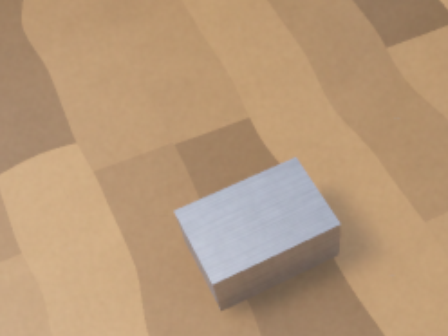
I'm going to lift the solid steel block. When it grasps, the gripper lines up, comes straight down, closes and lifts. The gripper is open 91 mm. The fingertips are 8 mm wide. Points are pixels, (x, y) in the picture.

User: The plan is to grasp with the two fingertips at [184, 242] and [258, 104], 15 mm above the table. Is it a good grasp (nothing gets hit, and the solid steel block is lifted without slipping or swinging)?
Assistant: No
